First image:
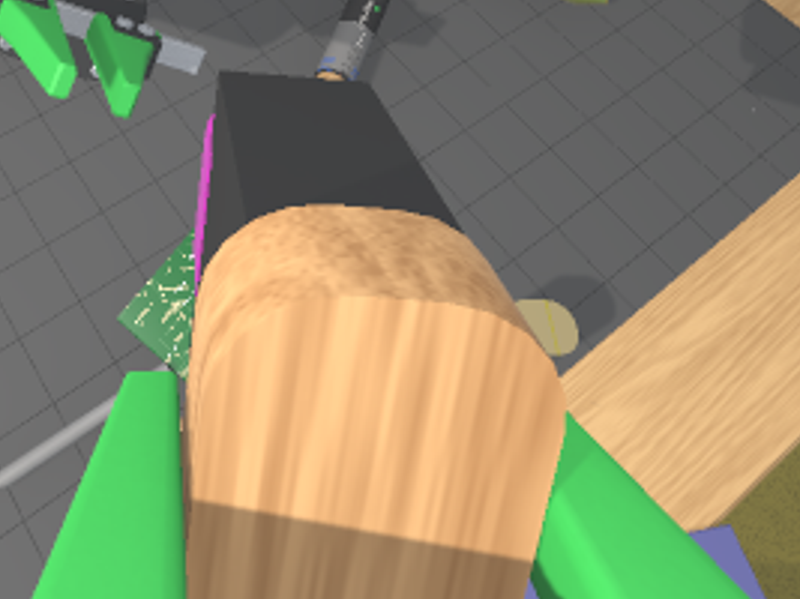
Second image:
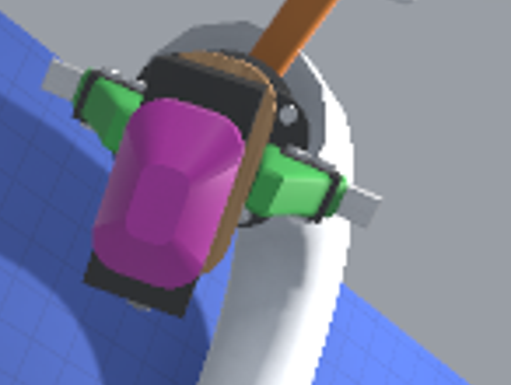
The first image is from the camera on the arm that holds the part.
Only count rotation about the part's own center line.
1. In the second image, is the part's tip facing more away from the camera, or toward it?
toward

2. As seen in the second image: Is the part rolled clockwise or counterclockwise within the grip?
counterclockwise

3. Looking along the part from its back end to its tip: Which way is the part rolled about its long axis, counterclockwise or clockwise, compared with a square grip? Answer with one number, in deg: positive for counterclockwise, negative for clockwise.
-5

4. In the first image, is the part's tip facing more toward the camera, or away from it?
away

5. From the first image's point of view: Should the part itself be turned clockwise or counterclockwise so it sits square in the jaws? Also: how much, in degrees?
counterclockwise, 5°
